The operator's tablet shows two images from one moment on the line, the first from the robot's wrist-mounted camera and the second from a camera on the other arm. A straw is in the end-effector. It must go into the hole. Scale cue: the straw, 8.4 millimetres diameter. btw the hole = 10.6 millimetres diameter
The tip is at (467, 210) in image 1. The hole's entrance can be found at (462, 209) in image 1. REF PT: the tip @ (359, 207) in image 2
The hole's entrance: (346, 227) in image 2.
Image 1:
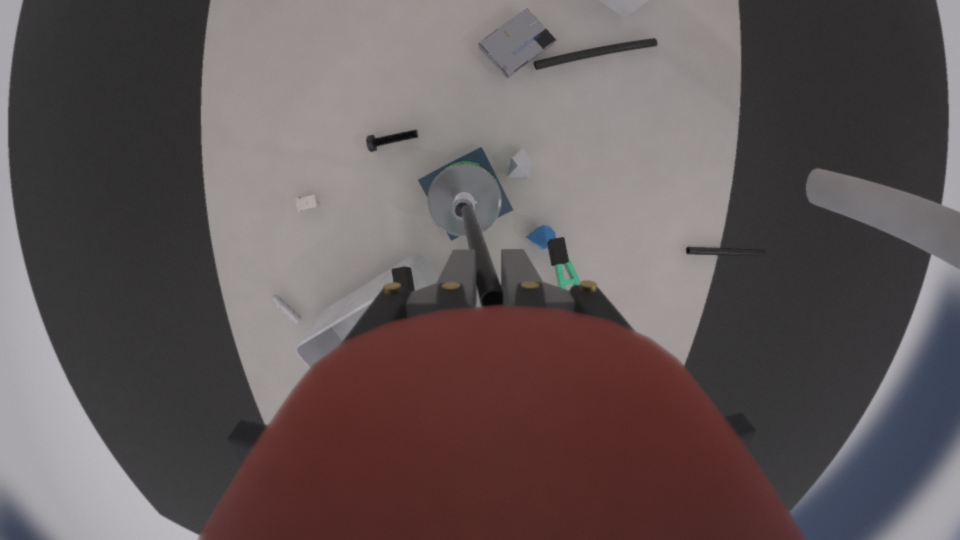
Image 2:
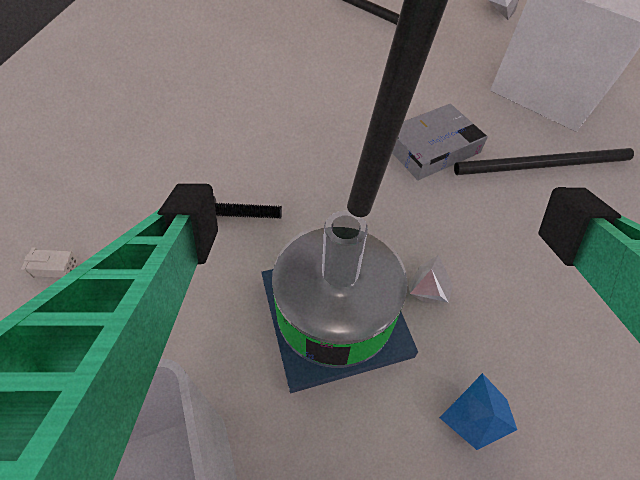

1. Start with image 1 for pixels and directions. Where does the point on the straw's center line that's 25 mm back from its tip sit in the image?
(470, 221)
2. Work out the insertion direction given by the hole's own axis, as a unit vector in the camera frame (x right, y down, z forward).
[-0.01, -0.36, 0.93]
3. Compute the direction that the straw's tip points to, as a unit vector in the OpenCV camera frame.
[-0.10, -0.40, 0.91]
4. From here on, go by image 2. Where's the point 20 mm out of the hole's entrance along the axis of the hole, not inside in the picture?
(350, 189)
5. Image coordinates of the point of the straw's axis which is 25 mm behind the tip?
(375, 156)
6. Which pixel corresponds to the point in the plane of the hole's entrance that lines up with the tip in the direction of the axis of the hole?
(356, 225)
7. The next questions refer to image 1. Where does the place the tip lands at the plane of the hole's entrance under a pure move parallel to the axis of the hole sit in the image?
(467, 207)
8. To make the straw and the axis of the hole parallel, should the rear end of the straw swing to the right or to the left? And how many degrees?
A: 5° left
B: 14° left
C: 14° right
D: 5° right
A
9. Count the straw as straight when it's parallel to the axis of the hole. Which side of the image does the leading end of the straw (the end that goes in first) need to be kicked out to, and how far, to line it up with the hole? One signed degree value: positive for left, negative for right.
-5°
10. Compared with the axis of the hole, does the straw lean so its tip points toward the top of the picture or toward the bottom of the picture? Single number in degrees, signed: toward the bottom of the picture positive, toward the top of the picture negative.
-3
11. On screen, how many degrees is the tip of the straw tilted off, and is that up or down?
3°, up
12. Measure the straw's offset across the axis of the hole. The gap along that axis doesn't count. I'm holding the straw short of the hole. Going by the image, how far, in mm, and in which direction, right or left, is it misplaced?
3 mm, right
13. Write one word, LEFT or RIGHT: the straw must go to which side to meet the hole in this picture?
LEFT
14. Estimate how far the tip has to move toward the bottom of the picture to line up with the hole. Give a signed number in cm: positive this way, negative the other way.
0.1
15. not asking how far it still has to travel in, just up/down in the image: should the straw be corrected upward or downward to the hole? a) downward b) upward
a
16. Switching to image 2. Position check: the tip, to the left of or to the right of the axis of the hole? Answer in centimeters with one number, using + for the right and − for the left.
0.4
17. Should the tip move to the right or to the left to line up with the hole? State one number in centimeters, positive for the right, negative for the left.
-0.4
